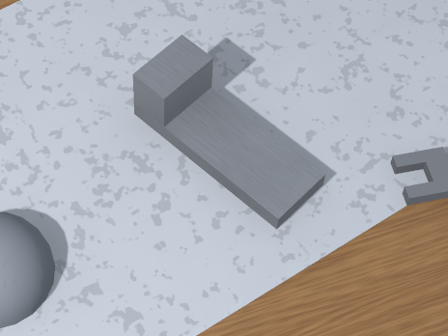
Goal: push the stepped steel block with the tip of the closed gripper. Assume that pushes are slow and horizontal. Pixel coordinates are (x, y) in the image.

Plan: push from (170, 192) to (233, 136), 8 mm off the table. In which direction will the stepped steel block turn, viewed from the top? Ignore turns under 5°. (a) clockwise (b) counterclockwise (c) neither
b
